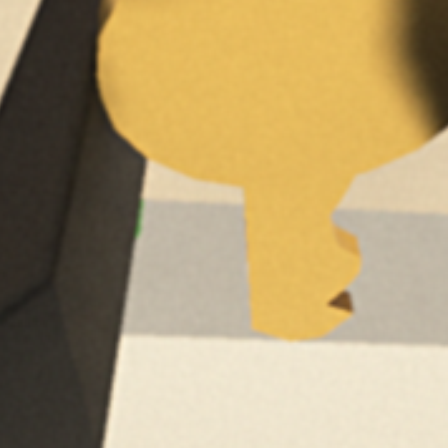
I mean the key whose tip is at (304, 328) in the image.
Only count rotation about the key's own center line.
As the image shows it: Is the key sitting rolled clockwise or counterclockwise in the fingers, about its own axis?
counterclockwise
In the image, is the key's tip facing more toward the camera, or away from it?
away
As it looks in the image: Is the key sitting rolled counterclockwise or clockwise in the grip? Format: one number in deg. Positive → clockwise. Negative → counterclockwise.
-9
